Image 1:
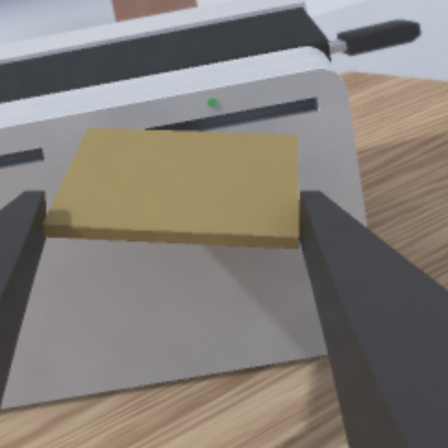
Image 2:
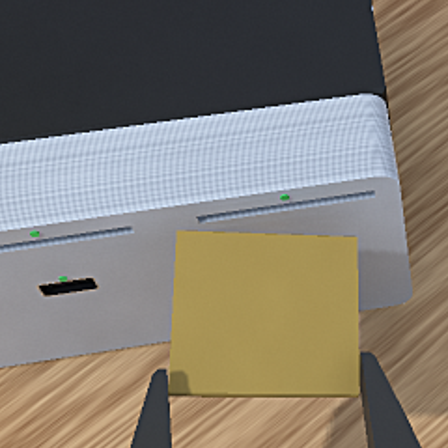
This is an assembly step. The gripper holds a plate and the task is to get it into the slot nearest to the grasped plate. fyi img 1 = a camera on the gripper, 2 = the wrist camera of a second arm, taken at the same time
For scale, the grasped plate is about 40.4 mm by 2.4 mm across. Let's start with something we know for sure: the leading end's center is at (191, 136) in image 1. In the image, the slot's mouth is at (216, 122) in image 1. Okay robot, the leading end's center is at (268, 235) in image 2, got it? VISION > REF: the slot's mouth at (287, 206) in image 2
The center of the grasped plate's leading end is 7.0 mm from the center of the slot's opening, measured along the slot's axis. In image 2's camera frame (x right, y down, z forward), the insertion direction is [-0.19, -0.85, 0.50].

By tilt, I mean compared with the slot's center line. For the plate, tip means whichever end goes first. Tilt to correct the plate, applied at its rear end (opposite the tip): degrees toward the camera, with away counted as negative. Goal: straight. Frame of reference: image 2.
8°

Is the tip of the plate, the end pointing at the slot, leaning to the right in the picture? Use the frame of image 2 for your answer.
Yes

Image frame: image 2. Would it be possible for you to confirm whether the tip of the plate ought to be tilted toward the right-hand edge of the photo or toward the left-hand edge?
It ought to be tilted toward the left-hand edge.

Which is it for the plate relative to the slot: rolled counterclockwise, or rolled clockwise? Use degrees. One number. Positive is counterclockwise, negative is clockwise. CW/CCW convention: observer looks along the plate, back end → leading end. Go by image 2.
-11
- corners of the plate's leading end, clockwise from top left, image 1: (88, 127), (297, 134), (297, 146), (88, 138)
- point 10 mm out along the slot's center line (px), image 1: (217, 136)
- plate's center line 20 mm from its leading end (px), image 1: (181, 184)
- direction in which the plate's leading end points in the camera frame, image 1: [0.11, -0.43, 0.90]
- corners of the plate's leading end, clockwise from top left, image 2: (176, 229), (357, 236), (356, 240), (177, 234)
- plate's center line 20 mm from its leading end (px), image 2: (266, 317)
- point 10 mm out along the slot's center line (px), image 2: (291, 243)
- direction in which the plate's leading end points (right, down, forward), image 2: [-0.06, -0.92, 0.39]
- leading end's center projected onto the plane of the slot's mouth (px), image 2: (265, 210)
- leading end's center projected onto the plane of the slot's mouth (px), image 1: (191, 127)

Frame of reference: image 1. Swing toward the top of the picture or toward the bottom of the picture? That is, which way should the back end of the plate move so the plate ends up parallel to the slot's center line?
up
